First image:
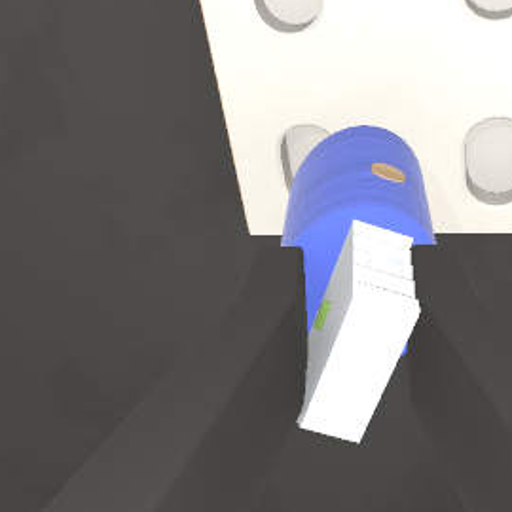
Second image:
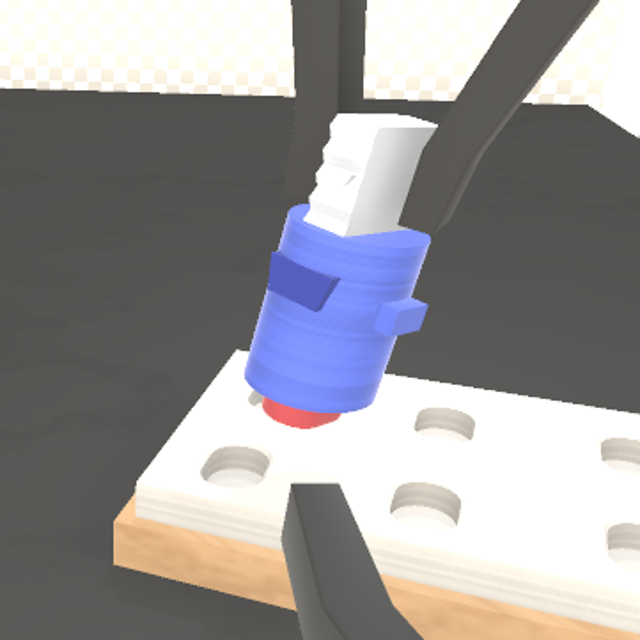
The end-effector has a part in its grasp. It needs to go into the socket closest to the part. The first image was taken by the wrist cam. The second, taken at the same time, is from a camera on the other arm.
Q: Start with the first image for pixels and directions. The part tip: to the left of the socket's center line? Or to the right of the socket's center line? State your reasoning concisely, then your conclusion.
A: Tip at [355, 188], socket at [310, 170]
Gap along the axis ≈ 16.7 mm
Pushed straight in, it lands at [365, 157]
Its miss has a component of 46.3 px right
Scale that way ≈ 3.88 px/mm
Offset = 46.3 / 3.88 = 11.9 mm
Final answer: Right

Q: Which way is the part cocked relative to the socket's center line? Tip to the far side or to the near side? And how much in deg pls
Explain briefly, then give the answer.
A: Tip at [355, 188]
50 mm back along its center line: [356, 299]
If it were straight, that would be at [312, 315]
The difference has a component of 27.6 px to the near side
At about 4.25 px/mm, that's 27.6 / 4.25 = 6.5 mm
Its rear end leans asin(6.5 / 50) = 7° that way, so its tip points to the far side
Final answer: 7° to the far side

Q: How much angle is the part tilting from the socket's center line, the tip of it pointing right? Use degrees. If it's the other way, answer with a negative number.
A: -7

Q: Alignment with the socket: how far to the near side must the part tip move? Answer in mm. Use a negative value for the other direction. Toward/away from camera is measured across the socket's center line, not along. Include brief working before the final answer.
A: The first image: tip at [355, 188], socket at [310, 170]
The second image: tip at [300, 411], socket at [235, 463]
Let g be the gap along the axis, d the offset away from the first image's camera, and s the offset to the right in the first image
s ≈ 11.9 mm
In the first image it looks -0.5 mm out along the axis: 0.49 g + 0.87 d - 0.05 s = -0.5
In the second image it looks 14.4 mm out along the axis: 0.87 g - 0.38 d - 0.31 s = 14.4
Solving: g = 16.7 mm, d = -9.3 mm
Final answer: -9.3

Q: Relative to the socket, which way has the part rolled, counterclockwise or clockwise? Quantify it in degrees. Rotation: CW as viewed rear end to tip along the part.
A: 25° clockwise

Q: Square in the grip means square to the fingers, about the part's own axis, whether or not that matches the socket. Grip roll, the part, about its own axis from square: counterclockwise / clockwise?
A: Clockwise

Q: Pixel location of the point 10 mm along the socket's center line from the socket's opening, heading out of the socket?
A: [302, 188]

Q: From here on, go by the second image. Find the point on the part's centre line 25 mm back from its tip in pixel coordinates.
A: [329, 320]

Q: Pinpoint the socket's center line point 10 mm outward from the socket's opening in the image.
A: [238, 429]

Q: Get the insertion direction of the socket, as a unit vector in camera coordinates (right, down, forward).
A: [0.00, 0.90, 0.44]

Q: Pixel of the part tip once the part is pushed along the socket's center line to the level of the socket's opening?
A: [294, 469]
